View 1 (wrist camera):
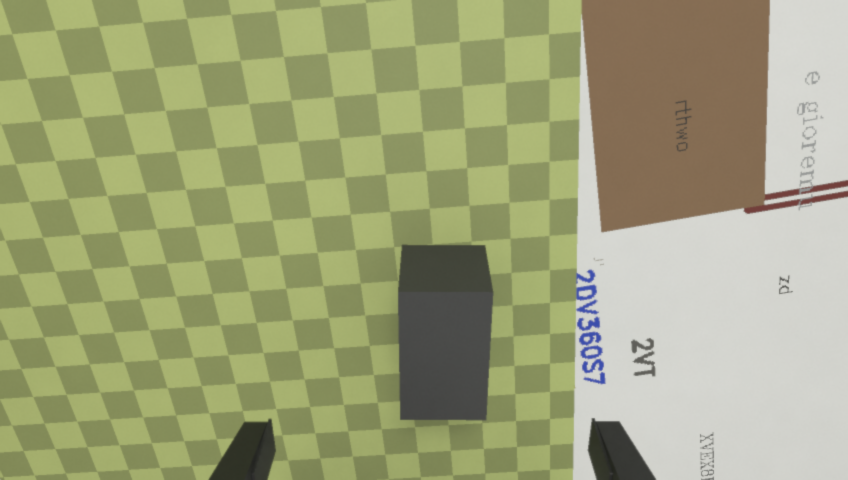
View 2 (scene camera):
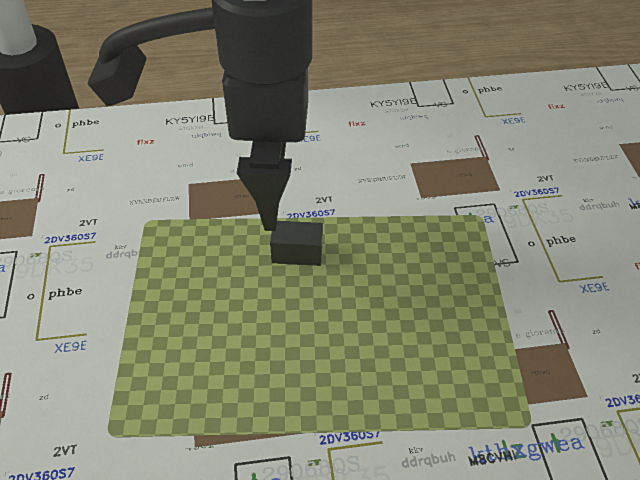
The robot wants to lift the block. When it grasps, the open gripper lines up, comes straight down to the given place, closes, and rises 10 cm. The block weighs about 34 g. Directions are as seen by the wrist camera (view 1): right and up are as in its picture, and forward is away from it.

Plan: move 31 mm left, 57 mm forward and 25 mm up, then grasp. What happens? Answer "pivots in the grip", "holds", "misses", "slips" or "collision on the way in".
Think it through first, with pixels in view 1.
Open fingertips: (213, 294) and (438, 294)
Their height above the table: 19 mm
Way in: a finger hits the block at (439, 326).
Answer: collision on the way in
